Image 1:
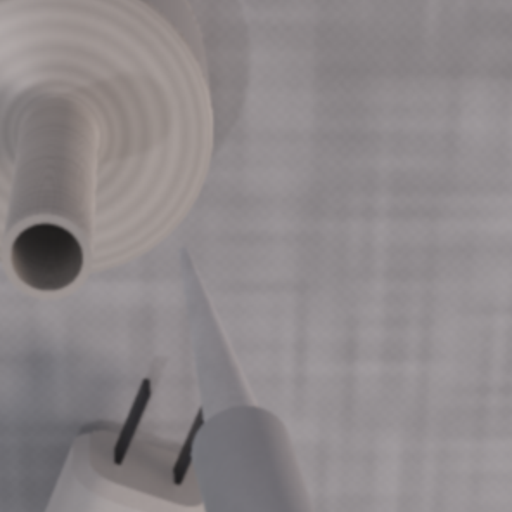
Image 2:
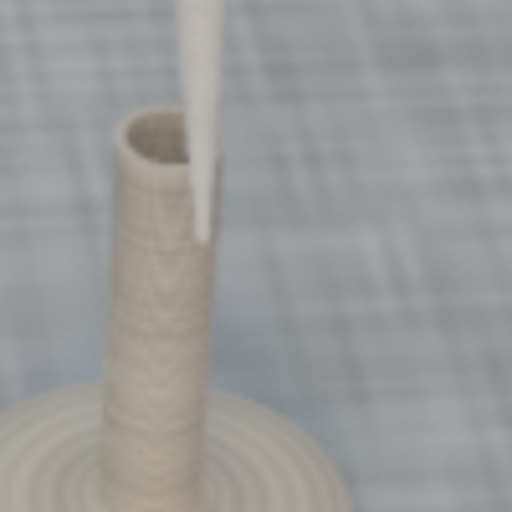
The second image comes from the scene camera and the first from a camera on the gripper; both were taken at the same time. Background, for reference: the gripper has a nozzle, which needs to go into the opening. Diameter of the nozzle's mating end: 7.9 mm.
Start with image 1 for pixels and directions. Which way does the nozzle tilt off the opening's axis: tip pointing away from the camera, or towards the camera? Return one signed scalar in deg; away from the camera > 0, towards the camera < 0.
-4
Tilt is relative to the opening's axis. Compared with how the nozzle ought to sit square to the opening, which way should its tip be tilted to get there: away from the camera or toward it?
Away from the camera
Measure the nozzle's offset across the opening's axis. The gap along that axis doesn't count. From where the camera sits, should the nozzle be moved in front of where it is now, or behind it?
behind
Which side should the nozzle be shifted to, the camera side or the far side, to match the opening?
The far side, 1.7 mm.
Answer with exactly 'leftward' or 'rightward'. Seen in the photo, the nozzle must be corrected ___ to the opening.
leftward
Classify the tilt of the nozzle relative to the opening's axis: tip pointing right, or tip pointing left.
left
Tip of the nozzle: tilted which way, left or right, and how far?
6° to the left
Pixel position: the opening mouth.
(47, 257)
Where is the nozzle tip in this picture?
(183, 252)
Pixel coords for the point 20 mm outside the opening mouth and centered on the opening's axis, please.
(41, 313)
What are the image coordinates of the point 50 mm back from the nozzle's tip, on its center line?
(236, 432)
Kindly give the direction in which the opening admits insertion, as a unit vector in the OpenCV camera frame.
[-0.10, -0.52, 0.85]
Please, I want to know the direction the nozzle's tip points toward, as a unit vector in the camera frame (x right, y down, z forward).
[-0.20, -0.58, 0.79]
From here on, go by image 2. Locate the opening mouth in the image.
(170, 137)
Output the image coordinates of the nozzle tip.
(203, 238)
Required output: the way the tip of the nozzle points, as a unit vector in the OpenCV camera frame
[-0.02, 0.59, 0.80]
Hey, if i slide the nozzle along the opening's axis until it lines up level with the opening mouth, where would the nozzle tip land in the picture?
(202, 240)
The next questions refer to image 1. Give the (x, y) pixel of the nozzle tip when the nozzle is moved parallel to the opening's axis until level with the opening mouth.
(183, 251)
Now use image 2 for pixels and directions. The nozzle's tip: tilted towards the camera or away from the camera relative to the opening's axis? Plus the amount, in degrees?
away, 7°
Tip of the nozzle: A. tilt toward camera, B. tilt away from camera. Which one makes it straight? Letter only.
A
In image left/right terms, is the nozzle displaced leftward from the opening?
No
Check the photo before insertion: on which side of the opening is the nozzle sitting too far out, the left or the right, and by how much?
The right, 4.5 mm
